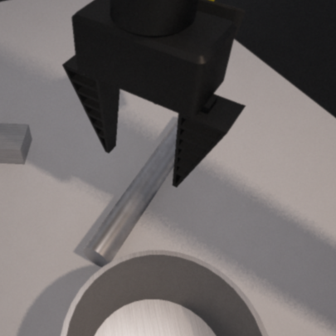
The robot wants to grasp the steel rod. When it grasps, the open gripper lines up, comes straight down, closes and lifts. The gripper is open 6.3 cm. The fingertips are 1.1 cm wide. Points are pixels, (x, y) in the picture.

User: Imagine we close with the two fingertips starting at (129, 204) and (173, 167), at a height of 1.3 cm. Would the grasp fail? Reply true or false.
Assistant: true
